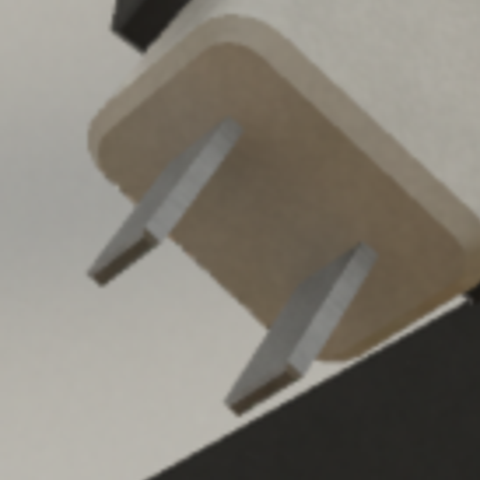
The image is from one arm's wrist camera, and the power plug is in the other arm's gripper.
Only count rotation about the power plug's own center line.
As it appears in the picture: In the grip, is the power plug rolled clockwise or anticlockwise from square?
clockwise

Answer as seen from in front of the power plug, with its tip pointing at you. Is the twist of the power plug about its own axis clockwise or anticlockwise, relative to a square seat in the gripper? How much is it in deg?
clockwise, 8.1°

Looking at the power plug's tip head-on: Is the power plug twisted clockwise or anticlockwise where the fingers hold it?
clockwise
